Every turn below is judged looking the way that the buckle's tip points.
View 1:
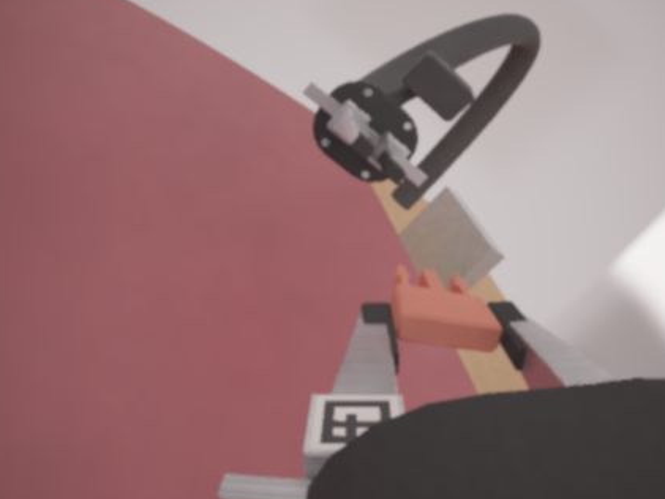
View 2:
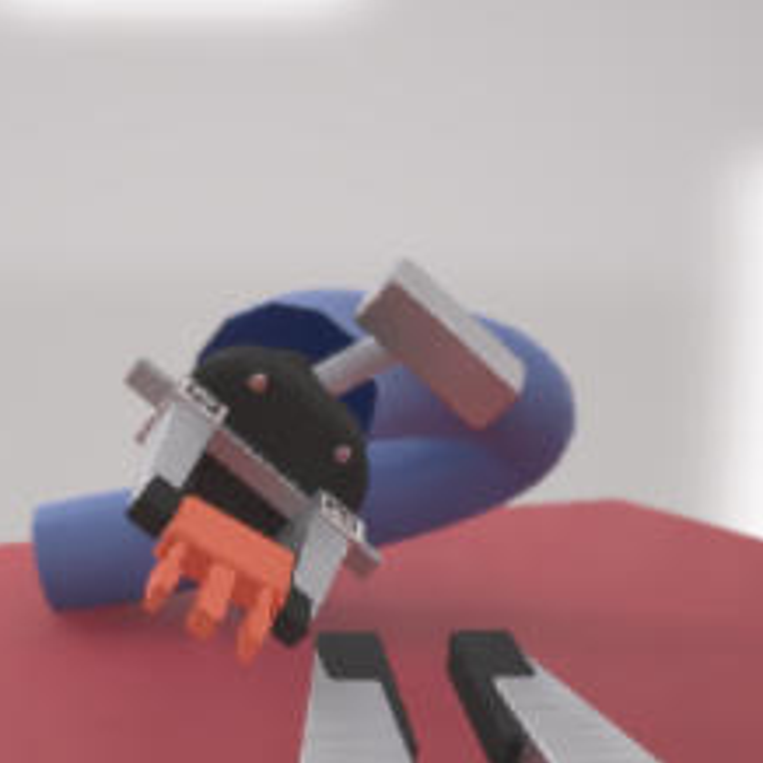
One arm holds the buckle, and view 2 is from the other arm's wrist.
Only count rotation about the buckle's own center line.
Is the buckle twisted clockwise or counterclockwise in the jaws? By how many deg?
10° clockwise
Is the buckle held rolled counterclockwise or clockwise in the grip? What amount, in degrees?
10° clockwise
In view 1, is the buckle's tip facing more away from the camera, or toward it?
away
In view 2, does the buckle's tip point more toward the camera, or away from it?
toward
